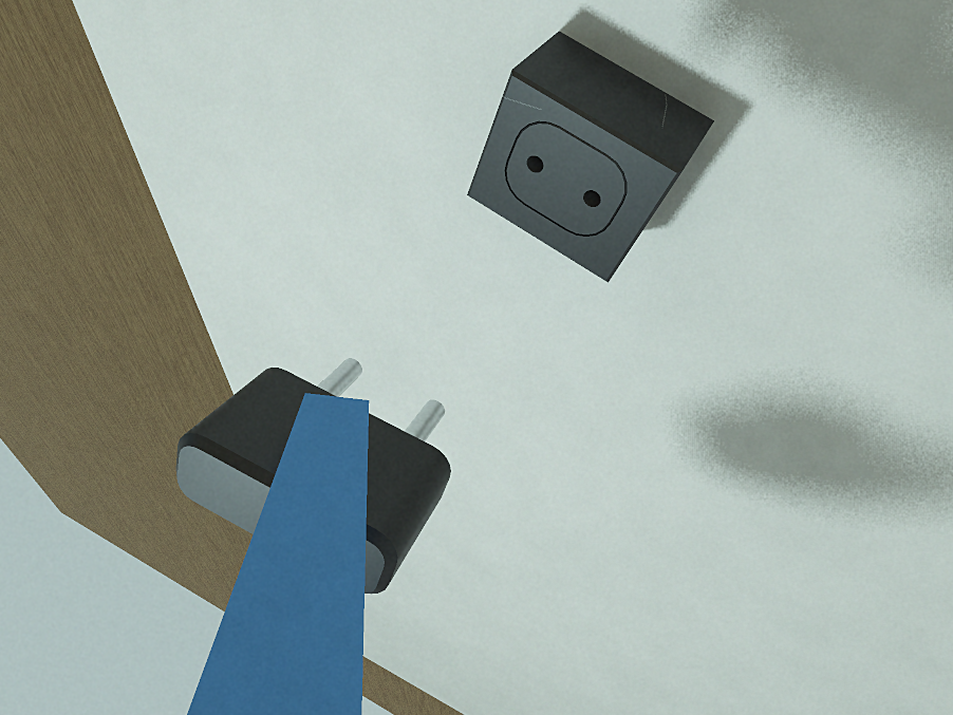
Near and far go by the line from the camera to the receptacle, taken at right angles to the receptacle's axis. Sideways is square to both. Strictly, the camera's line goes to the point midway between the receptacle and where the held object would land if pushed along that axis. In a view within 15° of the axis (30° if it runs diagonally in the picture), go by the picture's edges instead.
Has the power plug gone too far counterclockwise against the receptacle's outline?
Yes
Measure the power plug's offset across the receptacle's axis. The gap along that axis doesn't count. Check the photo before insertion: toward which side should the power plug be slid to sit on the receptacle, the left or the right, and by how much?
The left, 1.1 mm
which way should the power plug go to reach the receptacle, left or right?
left
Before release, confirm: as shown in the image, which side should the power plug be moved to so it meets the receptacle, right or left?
Left
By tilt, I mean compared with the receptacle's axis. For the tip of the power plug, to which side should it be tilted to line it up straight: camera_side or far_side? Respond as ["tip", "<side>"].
["tip", "camera_side"]
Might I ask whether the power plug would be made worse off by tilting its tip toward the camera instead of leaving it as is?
No
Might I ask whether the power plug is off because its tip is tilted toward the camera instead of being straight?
No
